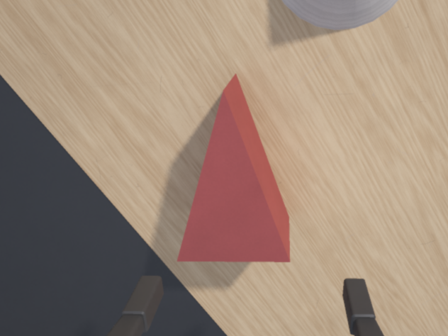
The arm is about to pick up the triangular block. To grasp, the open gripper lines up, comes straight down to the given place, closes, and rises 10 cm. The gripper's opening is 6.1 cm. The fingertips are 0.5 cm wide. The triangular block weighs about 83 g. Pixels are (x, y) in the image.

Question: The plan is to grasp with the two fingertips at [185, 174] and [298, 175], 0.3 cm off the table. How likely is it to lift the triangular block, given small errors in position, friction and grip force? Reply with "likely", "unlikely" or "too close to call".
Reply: likely
